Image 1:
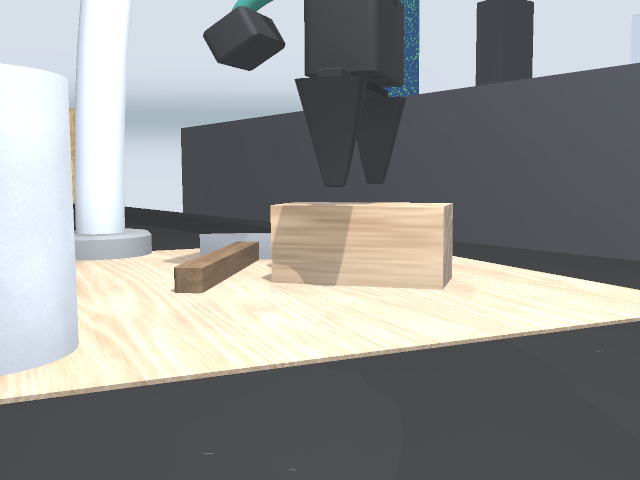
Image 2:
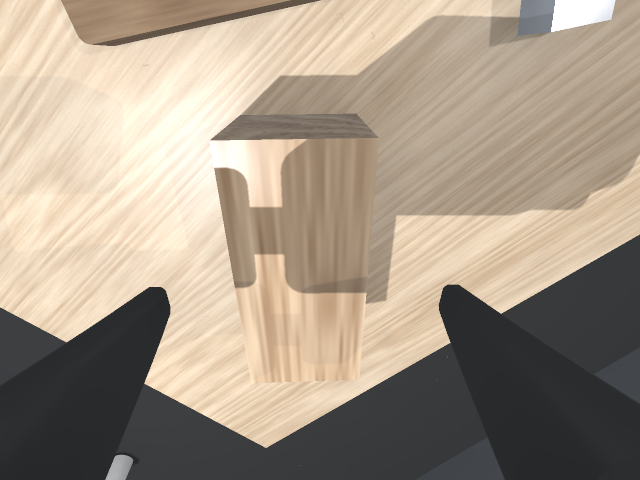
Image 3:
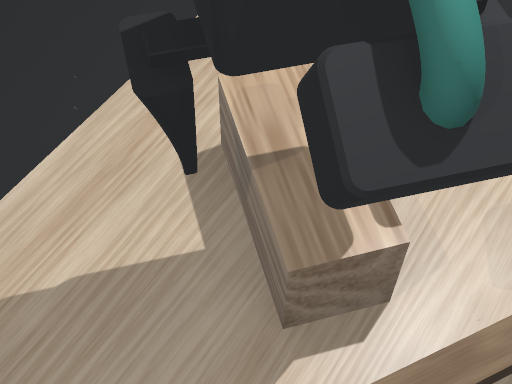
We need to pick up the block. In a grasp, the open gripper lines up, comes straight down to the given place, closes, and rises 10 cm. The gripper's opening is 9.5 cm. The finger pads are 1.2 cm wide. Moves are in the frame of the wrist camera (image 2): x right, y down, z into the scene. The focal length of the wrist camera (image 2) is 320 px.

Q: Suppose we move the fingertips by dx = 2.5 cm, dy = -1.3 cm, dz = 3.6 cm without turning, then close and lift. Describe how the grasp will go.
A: A finger hits the block on the way in.
